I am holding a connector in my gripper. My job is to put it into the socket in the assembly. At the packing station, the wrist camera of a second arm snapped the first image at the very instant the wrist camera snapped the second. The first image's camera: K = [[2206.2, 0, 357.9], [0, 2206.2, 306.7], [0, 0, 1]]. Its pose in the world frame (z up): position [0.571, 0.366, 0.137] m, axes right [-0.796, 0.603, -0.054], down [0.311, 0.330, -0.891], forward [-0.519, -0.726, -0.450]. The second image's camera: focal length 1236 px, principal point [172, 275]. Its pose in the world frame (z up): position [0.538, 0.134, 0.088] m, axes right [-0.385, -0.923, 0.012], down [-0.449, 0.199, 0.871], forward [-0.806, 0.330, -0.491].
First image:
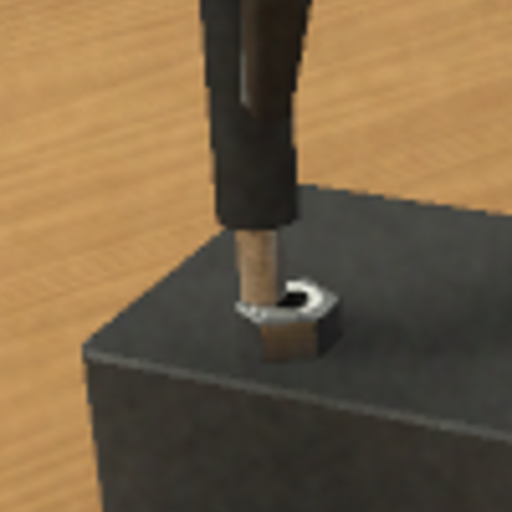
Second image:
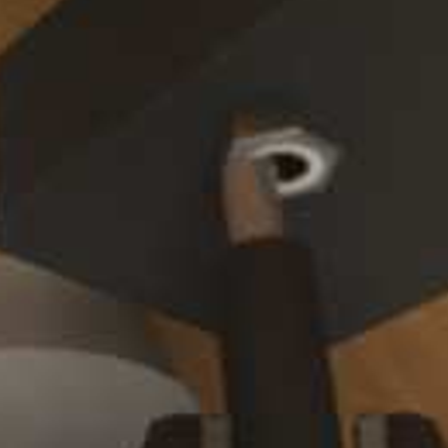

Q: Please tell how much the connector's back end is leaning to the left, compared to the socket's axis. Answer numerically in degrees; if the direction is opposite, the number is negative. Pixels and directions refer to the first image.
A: -1
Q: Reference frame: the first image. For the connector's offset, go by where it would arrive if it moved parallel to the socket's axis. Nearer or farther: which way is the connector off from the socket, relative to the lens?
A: Nearer
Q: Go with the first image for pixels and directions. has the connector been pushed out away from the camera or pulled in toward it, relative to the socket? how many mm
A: pulled in toward the camera, 4.3 mm
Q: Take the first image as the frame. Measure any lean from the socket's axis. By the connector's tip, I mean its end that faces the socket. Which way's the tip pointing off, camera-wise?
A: Toward the camera.
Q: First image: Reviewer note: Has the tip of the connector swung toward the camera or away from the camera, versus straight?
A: The tip has swung 5° toward the camera.
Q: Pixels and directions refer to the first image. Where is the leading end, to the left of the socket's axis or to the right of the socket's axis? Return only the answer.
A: Left
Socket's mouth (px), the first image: [286, 300]
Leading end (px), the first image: [264, 302]
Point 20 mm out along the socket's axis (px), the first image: [275, 149]
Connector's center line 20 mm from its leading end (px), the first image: [253, 145]
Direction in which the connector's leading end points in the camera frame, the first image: [0.05, 0.93, 0.38]
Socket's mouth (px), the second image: [281, 168]
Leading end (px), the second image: [247, 165]
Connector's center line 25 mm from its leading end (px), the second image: [280, 398]
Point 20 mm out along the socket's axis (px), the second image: [292, 343]
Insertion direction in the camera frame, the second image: [-0.01, -0.87, 0.49]
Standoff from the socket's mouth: 2.0 mm
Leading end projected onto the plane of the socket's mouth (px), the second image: [246, 149]
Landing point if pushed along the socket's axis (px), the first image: [265, 317]
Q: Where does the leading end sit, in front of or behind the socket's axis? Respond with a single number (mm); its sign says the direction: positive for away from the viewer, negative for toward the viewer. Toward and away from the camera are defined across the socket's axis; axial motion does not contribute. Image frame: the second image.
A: -3.8
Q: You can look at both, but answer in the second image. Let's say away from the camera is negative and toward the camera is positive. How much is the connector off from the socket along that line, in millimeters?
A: +3.8 mm
